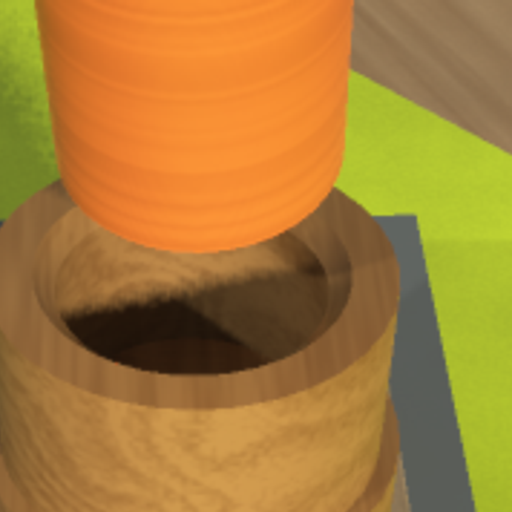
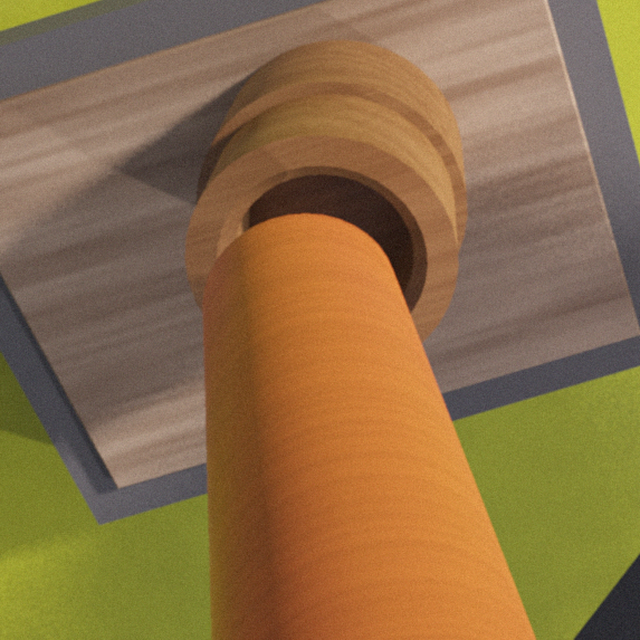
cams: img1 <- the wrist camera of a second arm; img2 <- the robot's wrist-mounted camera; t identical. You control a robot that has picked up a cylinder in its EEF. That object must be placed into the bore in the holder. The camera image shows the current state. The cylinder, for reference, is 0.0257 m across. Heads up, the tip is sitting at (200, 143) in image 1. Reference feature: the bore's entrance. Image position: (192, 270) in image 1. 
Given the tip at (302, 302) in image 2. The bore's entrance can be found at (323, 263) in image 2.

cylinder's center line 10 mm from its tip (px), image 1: (196, 52)
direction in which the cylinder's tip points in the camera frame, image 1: [0.03, 0.48, 0.88]
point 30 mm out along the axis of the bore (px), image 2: (303, 370)
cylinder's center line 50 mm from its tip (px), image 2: (349, 536)
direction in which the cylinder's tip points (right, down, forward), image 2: [-0.27, -0.38, 0.88]
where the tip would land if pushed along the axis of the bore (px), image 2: (310, 263)
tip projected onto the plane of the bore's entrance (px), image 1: (198, 258)
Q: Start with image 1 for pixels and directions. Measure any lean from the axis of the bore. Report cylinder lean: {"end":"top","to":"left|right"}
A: {"end":"top","to":"left"}
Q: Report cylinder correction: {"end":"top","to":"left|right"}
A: {"end":"top","to":"right"}
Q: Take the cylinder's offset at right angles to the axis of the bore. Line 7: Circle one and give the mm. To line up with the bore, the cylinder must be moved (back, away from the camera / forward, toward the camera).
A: Forward, toward the camera, 1.8 mm
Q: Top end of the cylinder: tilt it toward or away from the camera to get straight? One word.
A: away
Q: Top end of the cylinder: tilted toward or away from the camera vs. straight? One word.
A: toward
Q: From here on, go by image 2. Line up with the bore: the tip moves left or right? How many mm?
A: right, 1.8 mm
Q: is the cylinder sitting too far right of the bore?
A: no
